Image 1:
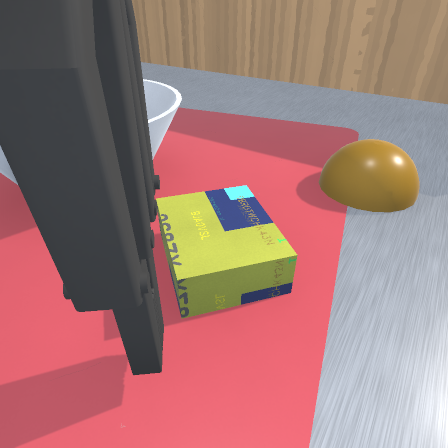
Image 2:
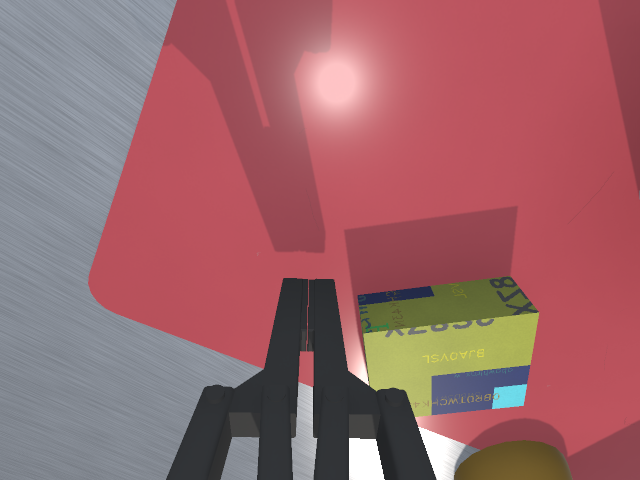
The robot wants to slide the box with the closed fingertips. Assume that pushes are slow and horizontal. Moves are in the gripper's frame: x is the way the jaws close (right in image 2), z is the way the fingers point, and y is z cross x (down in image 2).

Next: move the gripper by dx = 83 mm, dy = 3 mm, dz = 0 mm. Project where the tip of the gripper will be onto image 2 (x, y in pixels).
(519, 300)

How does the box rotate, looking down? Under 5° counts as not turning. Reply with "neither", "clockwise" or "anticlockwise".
clockwise

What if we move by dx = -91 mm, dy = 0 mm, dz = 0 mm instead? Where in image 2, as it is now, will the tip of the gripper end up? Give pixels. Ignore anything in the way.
(68, 283)
